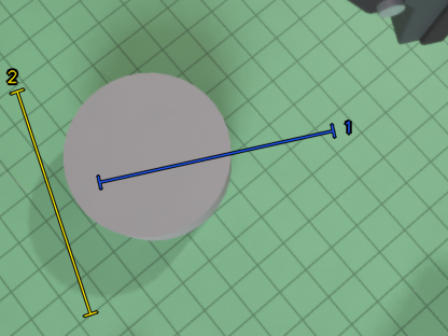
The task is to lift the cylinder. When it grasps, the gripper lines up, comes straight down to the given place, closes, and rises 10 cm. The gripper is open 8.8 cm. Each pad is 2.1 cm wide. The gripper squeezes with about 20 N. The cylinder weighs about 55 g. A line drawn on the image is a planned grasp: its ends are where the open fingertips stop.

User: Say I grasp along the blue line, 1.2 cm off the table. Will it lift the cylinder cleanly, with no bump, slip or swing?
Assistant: No
